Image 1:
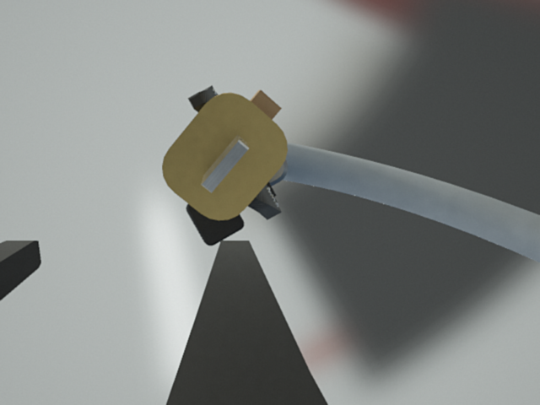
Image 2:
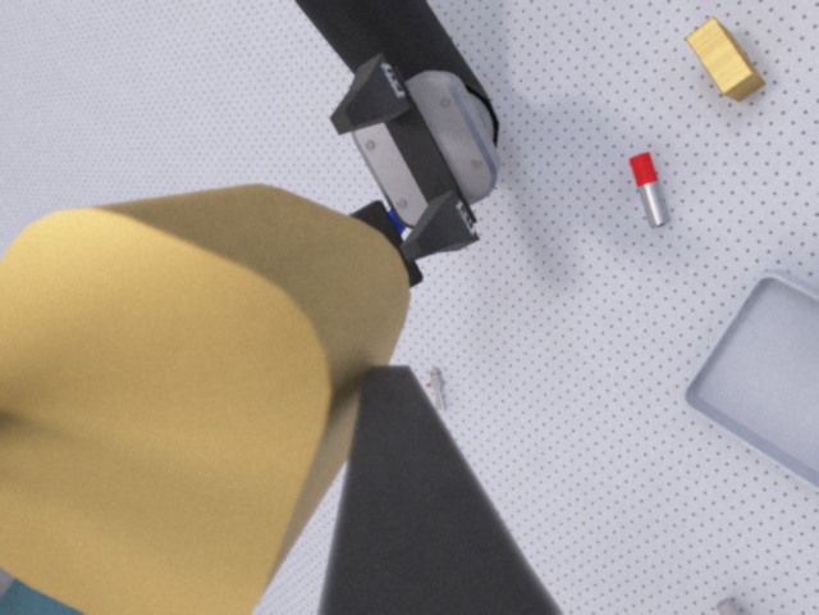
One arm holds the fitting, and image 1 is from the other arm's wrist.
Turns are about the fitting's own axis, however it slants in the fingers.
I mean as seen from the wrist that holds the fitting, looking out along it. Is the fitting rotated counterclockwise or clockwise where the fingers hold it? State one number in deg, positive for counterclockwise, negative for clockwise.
-21
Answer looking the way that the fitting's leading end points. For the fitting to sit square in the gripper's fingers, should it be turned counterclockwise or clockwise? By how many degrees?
21° counterclockwise
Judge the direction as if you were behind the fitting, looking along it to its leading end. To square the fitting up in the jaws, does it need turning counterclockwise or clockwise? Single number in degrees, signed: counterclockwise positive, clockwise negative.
21
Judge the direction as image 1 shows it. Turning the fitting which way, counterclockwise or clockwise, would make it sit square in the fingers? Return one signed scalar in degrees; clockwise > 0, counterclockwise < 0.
21
